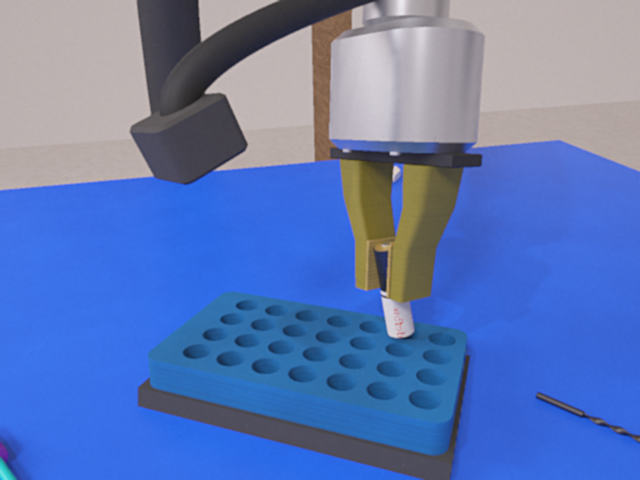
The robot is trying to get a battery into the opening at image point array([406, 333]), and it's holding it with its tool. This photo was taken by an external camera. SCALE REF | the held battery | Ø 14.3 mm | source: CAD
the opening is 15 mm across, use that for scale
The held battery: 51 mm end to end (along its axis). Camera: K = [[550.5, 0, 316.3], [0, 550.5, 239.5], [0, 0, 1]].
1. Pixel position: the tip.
[401, 331]
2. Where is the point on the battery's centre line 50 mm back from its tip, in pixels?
[386, 246]
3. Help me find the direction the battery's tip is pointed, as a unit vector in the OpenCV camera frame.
[0.20, 0.94, 0.29]
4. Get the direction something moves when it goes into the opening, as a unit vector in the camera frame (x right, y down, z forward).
[-0.01, 0.95, 0.32]
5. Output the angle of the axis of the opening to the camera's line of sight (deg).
62.0°
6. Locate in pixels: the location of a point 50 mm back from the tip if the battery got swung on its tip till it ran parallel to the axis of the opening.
[407, 245]
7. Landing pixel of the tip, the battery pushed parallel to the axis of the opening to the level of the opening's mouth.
[400, 340]
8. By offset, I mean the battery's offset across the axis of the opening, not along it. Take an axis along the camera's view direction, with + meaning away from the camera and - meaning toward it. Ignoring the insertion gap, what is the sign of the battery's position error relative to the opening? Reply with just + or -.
-
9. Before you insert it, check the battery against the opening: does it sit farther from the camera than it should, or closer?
Closer
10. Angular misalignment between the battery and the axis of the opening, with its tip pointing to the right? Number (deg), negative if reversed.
12.3
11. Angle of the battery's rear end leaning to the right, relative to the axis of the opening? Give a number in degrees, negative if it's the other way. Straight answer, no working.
-12.3
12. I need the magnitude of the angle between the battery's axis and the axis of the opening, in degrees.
12.3°
